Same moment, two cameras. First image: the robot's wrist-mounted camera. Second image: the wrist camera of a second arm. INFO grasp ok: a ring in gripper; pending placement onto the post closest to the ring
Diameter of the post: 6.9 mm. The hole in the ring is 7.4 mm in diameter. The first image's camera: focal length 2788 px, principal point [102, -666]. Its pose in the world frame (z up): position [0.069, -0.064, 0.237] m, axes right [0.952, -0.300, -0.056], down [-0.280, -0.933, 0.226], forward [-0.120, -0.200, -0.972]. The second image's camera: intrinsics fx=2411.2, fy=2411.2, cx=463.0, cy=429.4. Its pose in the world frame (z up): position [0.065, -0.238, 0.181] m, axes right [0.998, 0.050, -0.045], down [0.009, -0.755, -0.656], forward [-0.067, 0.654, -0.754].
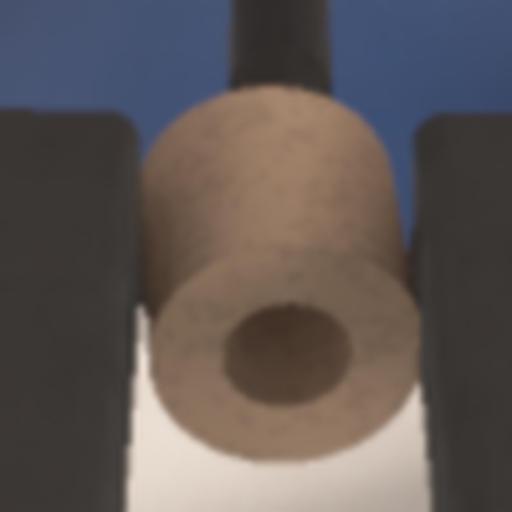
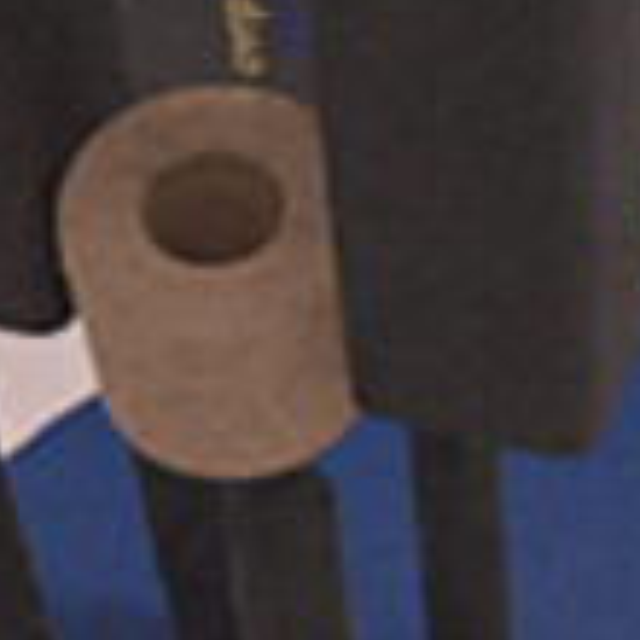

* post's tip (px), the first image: [280, 106]
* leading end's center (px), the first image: [264, 191]
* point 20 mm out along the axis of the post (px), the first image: [283, 279]
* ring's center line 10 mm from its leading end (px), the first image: [280, 306]
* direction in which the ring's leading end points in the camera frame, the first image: [-0.04, -0.37, 0.93]
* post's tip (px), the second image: [275, 484]
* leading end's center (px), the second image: [238, 358]
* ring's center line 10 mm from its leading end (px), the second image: [220, 253]
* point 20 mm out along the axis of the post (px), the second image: [235, 239]
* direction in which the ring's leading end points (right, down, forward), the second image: [0.01, 0.52, 0.86]
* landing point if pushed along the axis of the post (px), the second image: [258, 479]
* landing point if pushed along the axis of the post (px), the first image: [264, 105]

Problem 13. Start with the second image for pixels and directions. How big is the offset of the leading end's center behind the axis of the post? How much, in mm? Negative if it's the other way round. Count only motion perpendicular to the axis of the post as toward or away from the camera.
1

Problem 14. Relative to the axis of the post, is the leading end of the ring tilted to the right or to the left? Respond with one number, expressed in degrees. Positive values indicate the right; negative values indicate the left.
0

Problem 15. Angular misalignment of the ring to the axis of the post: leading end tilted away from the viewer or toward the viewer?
away

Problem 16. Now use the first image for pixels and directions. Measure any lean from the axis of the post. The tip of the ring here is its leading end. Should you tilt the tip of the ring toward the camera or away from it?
away

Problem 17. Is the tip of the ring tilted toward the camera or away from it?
toward
